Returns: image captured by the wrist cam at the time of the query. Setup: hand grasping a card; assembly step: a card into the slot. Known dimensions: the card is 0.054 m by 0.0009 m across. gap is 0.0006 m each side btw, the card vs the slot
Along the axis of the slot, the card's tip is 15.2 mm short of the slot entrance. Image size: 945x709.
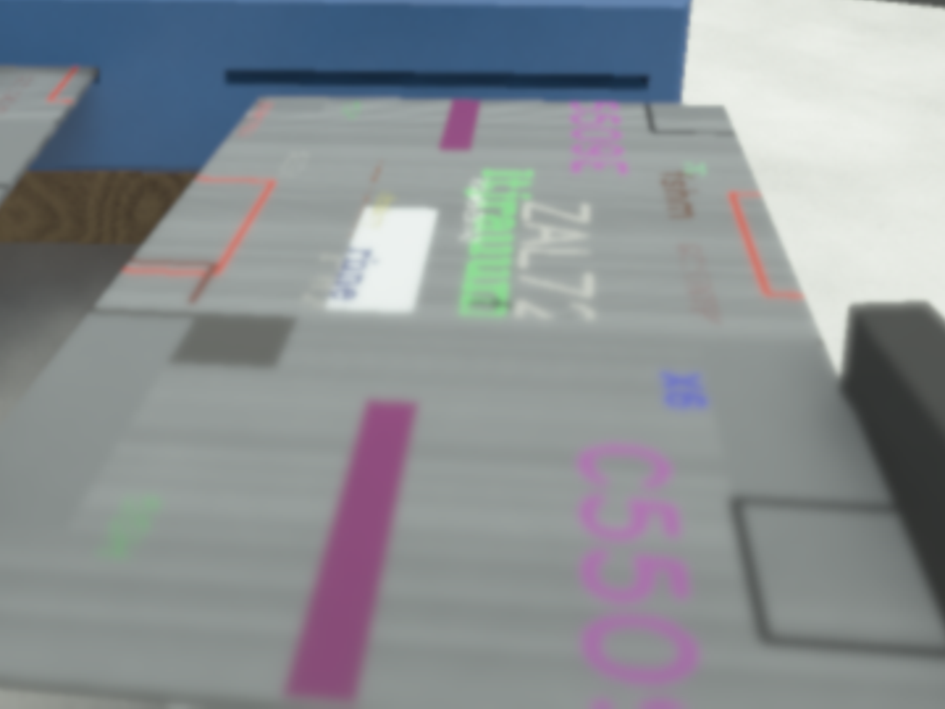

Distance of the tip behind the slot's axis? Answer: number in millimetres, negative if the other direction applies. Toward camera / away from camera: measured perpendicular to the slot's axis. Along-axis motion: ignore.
-1
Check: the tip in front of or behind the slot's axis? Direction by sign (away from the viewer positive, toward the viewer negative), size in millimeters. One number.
-1
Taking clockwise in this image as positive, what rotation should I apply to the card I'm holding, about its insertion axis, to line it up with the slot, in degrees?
+2.6°
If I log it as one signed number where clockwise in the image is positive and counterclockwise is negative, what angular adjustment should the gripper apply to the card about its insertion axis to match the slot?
2.6°
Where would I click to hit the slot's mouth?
x=437, y=79
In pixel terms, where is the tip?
x=486, y=103
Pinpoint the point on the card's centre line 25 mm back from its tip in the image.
x=470, y=187
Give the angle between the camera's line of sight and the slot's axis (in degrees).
19.0°
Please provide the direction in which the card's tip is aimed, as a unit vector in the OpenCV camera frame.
[0.12, -0.30, 0.95]
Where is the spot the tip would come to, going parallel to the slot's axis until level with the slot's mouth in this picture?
x=477, y=63
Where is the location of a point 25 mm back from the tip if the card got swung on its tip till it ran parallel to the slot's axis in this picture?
x=508, y=193
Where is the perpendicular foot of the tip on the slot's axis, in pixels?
x=443, y=121
